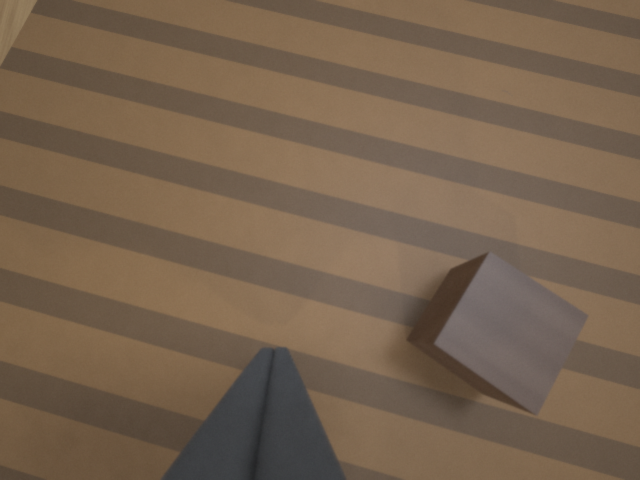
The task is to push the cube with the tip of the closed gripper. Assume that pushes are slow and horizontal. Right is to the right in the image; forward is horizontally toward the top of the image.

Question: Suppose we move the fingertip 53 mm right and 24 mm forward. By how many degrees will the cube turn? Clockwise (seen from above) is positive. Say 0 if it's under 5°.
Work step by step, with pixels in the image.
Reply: The push goes from (275, 357) to (480, 261).
In the image, it goes mostly right.
The center of mass is at (486, 329).
The push's line passes above the center of mass.
Pushing right, above the center of mass, turns it clockwise.
Answer: 41

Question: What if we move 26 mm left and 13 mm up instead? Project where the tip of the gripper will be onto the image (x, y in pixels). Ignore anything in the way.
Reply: (146, 362)

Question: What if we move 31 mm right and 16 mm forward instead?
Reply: (399, 290)

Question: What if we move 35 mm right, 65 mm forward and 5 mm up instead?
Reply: (406, 111)
